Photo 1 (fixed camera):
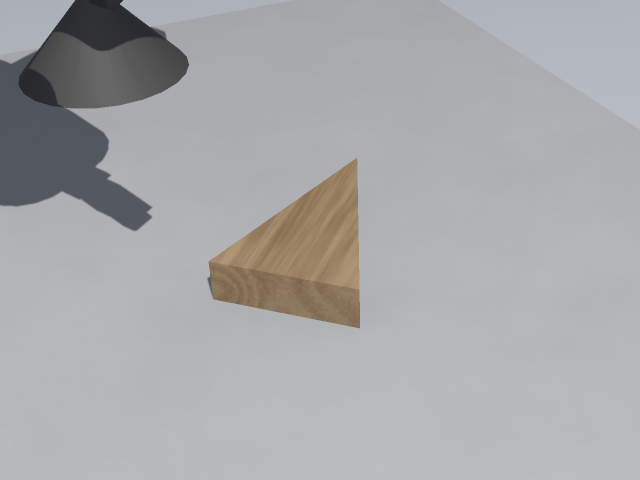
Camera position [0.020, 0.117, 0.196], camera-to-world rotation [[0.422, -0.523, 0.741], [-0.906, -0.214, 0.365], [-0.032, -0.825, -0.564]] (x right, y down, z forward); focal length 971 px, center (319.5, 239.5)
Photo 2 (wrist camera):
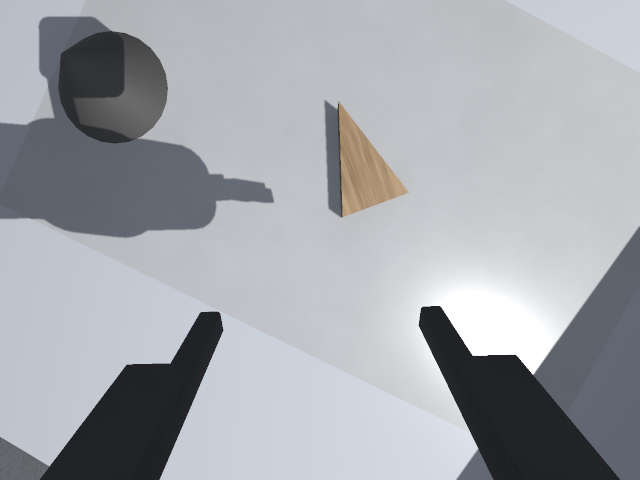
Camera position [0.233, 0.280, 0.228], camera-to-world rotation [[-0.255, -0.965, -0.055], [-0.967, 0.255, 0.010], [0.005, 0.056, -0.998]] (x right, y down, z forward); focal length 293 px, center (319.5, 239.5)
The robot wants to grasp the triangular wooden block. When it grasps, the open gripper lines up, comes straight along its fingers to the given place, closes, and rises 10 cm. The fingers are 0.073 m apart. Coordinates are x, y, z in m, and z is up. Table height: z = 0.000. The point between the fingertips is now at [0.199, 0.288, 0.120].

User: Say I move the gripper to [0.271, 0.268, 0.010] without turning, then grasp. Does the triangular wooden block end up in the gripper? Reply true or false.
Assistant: false

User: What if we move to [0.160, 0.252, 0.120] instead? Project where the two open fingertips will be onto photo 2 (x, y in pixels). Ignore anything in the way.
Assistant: [342, 391] and [533, 386]

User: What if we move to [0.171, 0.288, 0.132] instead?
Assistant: [233, 408] and [449, 402]
